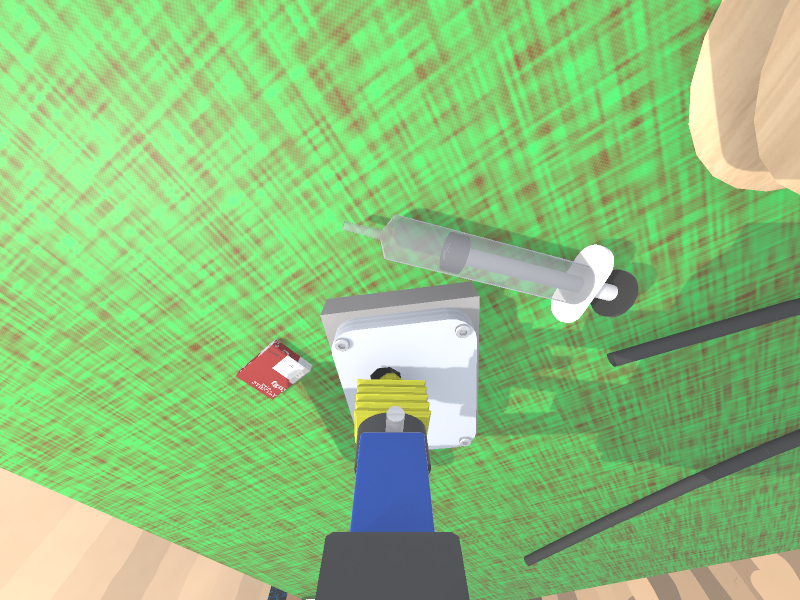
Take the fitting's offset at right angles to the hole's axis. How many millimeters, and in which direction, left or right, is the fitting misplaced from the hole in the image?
2 mm, right
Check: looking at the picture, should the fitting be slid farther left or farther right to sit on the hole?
Farther left
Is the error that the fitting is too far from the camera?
Yes
